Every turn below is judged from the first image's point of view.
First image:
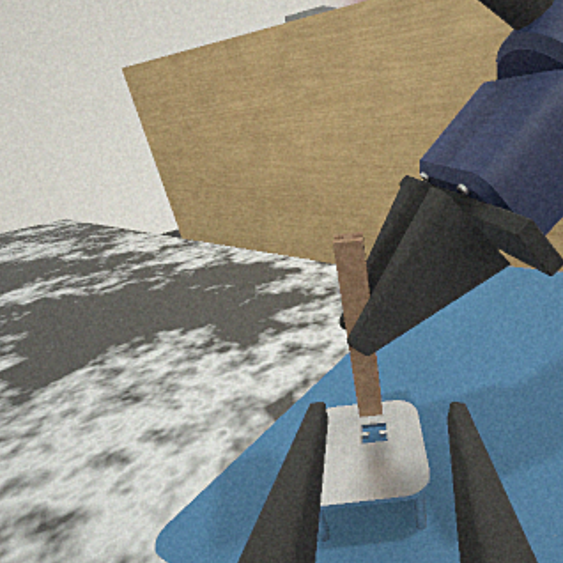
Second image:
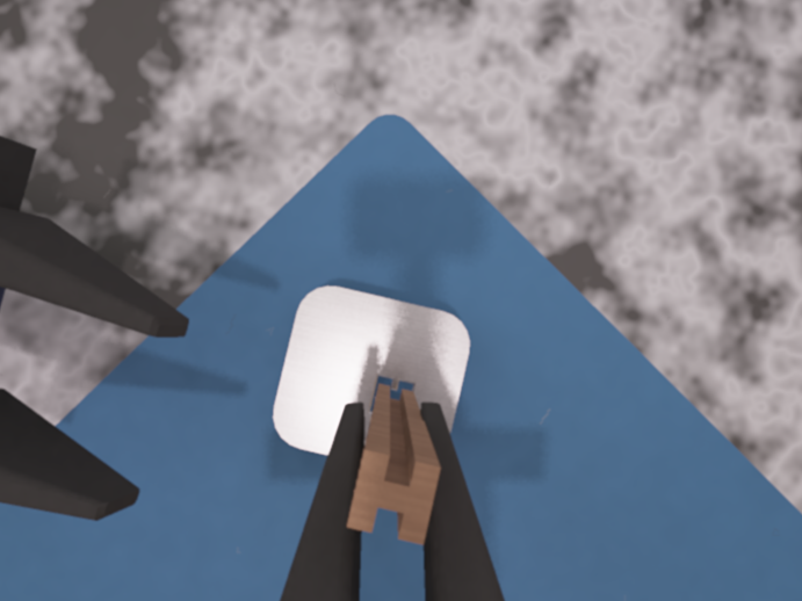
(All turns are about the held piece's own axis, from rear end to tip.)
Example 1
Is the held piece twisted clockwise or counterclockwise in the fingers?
clockwise
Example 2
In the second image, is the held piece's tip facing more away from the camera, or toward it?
away
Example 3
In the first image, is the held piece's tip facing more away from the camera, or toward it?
away
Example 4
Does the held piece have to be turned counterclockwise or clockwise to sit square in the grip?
counterclockwise
